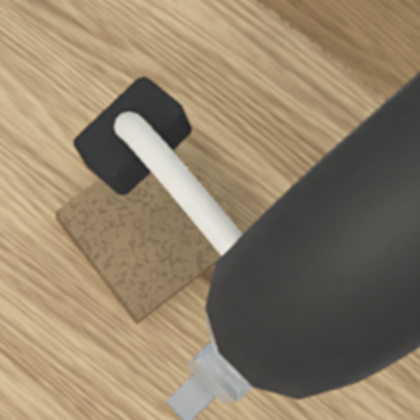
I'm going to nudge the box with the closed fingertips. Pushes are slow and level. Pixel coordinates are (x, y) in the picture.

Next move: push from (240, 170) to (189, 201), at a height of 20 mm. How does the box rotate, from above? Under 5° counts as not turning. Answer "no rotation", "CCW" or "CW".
no rotation
